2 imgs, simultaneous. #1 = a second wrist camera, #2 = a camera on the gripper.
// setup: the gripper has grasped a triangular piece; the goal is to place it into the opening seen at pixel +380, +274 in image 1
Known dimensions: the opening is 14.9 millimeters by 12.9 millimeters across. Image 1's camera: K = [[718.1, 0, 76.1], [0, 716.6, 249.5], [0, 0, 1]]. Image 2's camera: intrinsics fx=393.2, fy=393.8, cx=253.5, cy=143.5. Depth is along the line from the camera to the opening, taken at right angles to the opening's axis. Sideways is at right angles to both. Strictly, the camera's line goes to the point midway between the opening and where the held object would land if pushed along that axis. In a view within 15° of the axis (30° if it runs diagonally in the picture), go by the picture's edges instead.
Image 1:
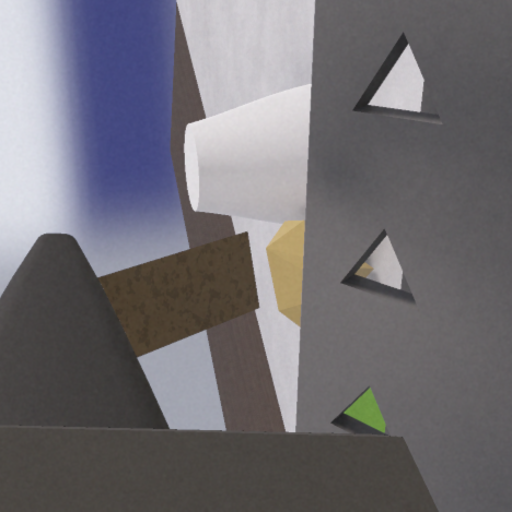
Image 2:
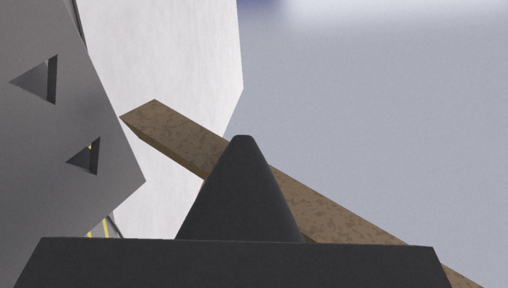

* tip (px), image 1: [236, 269]
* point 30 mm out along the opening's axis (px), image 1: [266, 343]
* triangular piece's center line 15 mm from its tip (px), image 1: [166, 293]
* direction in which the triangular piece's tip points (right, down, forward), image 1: [0.80, -0.22, 0.56]
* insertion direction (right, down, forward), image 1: [0.79, -0.33, 0.53]
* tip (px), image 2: [137, 118]
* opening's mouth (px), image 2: [41, 80]
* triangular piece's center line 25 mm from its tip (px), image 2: [209, 162]
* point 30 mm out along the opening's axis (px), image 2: [109, 120]
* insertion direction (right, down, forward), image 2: [-0.79, -0.39, 0.48]
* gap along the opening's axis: 26 mm
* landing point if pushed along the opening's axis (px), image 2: [80, 86]
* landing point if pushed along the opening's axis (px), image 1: [336, 218]
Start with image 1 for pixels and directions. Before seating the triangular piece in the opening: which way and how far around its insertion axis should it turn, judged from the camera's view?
counterclockwise 13°
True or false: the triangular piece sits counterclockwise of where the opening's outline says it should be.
False.
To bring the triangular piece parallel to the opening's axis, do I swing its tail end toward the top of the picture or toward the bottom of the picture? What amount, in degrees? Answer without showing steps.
down, 5 deg
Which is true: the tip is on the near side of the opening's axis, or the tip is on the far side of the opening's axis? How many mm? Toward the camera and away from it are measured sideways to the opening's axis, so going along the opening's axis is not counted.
far side, 1 mm
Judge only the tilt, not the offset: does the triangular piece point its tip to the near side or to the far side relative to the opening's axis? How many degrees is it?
far side, 4 deg
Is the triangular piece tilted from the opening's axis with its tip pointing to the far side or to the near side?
far side
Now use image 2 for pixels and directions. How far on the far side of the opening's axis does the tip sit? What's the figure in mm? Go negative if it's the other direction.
+11
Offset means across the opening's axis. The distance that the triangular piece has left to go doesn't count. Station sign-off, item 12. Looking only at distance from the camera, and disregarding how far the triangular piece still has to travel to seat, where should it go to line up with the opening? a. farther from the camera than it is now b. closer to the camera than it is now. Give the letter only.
b
